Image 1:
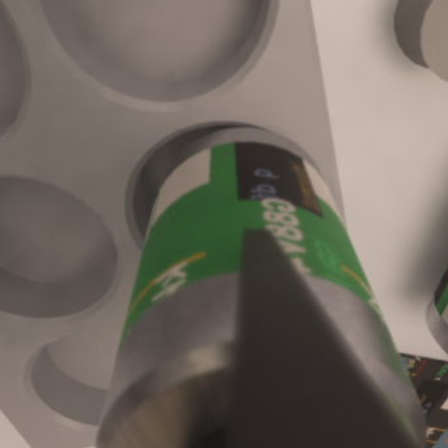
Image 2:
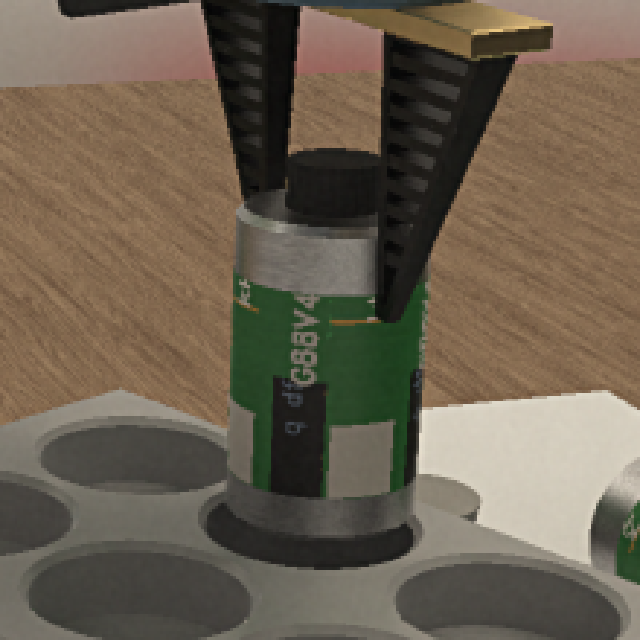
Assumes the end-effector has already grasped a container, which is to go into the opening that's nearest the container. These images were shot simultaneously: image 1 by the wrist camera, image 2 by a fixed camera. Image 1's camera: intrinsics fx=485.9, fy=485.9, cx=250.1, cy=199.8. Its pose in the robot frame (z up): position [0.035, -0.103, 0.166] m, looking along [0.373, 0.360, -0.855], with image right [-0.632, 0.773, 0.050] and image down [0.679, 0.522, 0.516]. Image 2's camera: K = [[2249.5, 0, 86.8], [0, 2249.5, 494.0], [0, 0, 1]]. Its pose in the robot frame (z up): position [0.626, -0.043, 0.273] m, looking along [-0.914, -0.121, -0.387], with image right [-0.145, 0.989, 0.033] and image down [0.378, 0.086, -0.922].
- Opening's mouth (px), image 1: [224, 213]
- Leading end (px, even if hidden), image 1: [242, 205]
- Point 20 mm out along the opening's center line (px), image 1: [224, 255]
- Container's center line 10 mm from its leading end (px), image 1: [244, 223]
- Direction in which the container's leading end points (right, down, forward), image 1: [-0.05, -0.47, 0.88]
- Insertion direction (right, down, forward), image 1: [-0.05, -0.52, 0.86]
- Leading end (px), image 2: [319, 510]
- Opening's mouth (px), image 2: [309, 522]
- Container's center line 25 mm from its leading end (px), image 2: [323, 417]
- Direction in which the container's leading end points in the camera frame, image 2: [-0.01, 0.94, 0.35]
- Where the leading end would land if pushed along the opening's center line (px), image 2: [318, 514]
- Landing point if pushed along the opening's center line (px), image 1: [242, 203]

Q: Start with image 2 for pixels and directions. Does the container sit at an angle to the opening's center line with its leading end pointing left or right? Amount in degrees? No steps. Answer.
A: Right, 2°

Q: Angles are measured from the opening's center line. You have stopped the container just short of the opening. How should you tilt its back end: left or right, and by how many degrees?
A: Right, 2°

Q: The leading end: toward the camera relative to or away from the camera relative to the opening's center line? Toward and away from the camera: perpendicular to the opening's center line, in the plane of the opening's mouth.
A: Away

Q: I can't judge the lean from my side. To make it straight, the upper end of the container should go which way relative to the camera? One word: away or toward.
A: toward

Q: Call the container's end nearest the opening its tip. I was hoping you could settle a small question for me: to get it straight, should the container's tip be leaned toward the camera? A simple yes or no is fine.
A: No

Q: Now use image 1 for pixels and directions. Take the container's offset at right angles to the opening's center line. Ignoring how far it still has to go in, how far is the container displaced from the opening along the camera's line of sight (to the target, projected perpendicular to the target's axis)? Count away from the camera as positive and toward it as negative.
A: -3 mm
